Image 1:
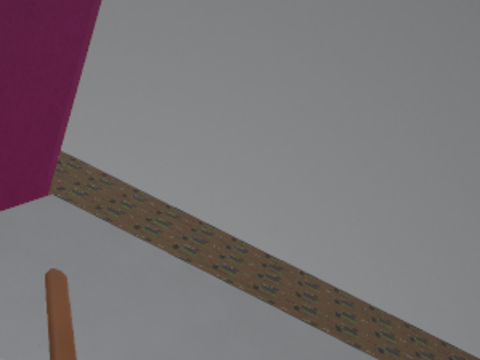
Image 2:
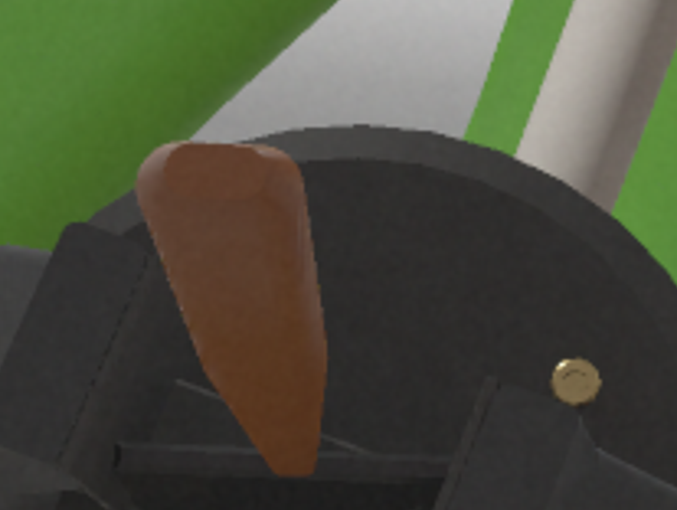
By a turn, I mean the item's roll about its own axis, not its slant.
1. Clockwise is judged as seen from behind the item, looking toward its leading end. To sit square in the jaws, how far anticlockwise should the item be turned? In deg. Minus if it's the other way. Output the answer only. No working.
+19

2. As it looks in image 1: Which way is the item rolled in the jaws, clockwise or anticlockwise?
clockwise

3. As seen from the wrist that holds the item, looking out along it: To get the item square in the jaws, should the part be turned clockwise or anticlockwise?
anticlockwise
